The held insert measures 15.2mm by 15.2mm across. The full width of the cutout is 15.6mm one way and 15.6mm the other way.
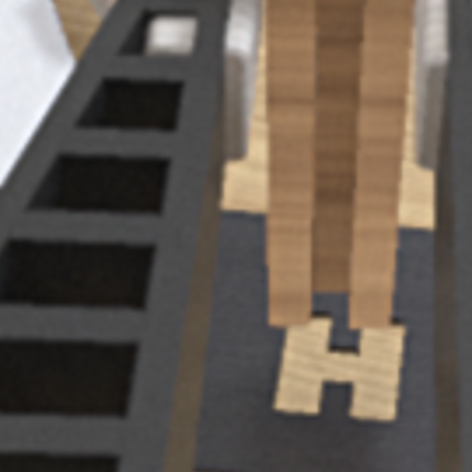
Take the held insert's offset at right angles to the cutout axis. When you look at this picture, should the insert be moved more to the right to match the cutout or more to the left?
right
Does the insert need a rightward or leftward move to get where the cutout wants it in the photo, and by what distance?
Rightward, 2 mm
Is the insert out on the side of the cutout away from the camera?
Yes
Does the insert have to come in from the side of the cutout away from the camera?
Yes
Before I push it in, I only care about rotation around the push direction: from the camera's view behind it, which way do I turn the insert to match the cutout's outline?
Clockwise
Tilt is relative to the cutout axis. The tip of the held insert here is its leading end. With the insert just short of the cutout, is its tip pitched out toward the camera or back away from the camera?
Back away from the camera
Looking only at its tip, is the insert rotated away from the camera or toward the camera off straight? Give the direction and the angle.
Away from the camera, 2.9°
